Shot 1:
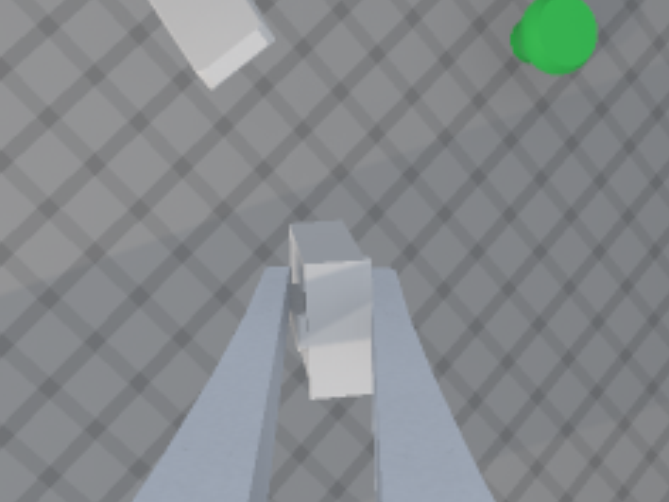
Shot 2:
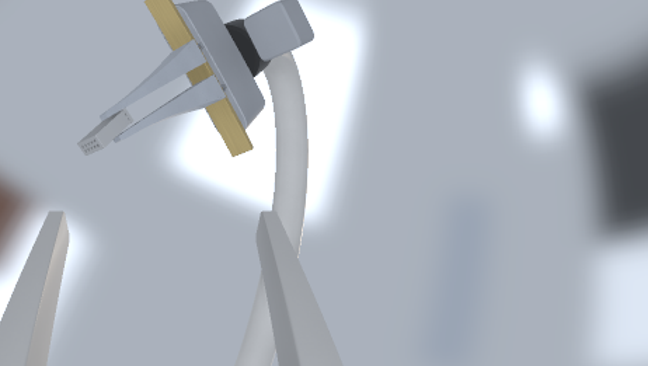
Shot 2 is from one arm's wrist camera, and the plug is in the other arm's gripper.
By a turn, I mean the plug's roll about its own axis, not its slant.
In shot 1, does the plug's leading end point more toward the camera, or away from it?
away

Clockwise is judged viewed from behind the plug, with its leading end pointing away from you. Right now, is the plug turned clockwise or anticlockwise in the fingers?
anticlockwise

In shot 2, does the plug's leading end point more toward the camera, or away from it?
toward

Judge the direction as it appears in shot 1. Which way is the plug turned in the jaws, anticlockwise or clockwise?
anticlockwise
